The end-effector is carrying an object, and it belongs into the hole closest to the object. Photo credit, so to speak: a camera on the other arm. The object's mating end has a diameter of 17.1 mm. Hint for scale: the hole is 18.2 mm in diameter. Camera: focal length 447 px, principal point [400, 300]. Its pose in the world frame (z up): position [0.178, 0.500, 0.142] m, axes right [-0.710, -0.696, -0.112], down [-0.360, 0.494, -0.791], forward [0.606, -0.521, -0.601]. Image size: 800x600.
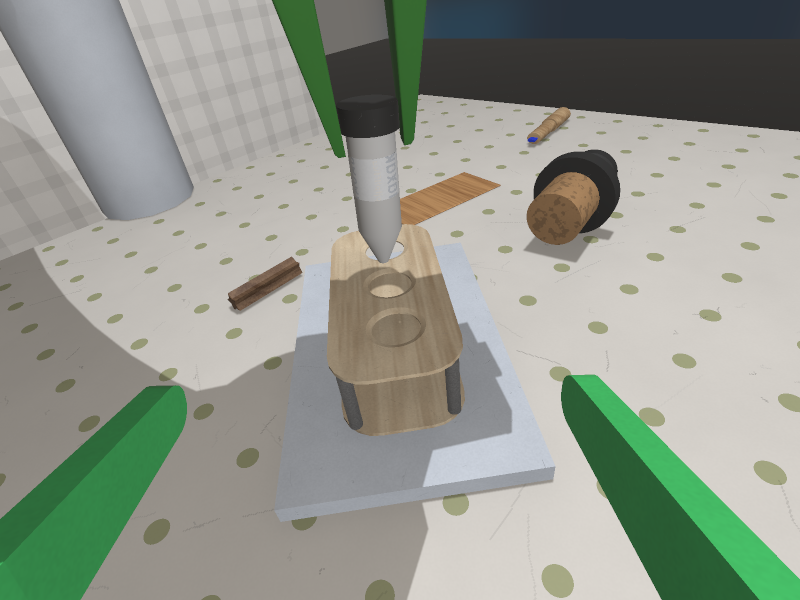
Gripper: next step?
Tilt the object's tail end 3° to the left, pivoting on its tip. Move the object 1.0 mm to the right and 4.8 mm nearer to the camera. Then guide it straight in.
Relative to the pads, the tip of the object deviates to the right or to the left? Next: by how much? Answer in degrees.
left, 4°
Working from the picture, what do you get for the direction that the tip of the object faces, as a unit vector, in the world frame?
[0.03, 0.03, -1.00]
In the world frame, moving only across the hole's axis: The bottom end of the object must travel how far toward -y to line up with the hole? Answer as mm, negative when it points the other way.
-2.3
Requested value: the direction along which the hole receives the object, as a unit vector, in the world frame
[0.00, 0.00, -1.00]
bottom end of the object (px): [383, 260]
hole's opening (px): [389, 282]
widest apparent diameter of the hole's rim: 44 px
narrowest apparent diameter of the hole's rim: 25 px
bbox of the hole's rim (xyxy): [367, 270, 411, 295]
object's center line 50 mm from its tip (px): [370, 137]
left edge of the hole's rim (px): [367, 285]
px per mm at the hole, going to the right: 2.4
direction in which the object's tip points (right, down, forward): [0.07, 0.80, 0.60]
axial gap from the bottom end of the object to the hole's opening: 8.1 mm
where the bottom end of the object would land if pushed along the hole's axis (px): [386, 276]
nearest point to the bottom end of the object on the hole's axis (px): [386, 266]
